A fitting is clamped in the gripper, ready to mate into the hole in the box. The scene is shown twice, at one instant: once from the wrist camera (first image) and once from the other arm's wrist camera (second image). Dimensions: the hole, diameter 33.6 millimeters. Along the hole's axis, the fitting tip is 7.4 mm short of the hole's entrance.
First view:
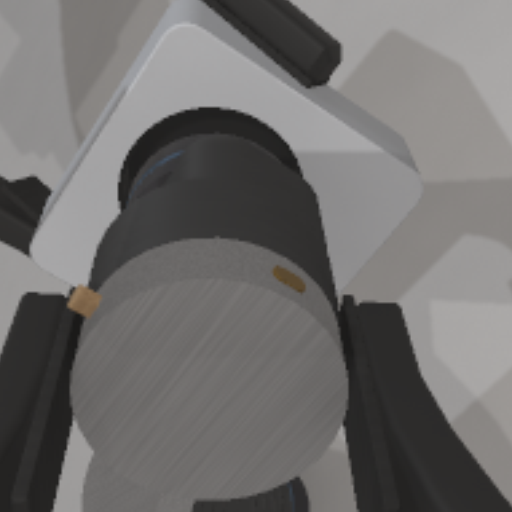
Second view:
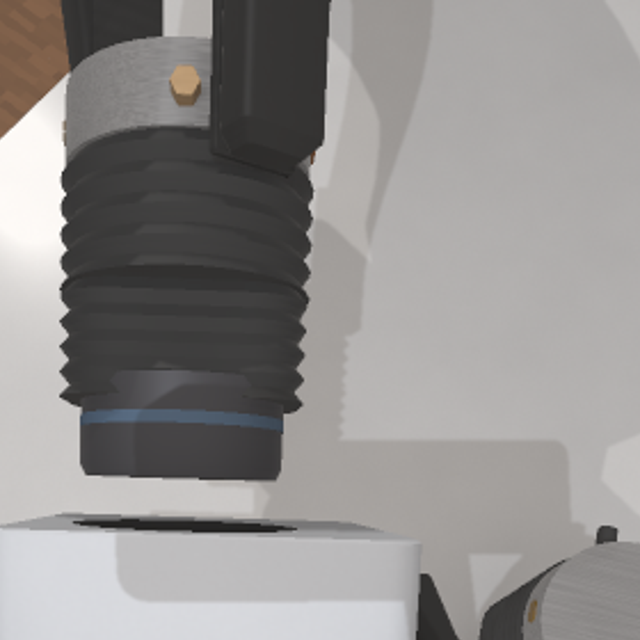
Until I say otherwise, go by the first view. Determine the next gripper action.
It's lined up and straight, so push it straight in.
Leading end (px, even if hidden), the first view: (213,211)
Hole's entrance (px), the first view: (211,196)
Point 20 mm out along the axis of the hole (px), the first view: (209,246)
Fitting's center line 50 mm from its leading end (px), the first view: (210,373)
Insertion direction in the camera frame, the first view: [-0.01, -0.53, 0.85]
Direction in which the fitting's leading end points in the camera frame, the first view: [-0.01, -0.53, 0.85]
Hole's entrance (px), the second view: (185,525)
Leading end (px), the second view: (181,478)
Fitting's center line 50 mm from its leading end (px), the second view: (189,145)
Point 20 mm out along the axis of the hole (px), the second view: (188,397)
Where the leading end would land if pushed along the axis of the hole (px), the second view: (180,525)
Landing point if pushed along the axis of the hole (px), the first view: (214,193)
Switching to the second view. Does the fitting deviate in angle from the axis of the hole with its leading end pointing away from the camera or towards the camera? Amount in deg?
0°
